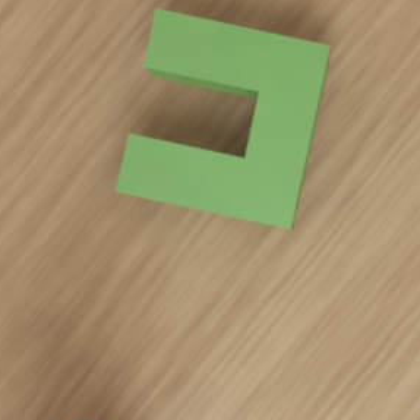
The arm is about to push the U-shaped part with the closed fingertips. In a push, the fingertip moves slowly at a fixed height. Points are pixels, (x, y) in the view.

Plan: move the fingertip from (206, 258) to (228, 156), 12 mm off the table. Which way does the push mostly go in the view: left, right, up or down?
up

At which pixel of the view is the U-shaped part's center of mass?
(235, 124)

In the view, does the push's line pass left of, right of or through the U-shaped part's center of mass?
Through it

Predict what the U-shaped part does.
It slides along with almost no turn.
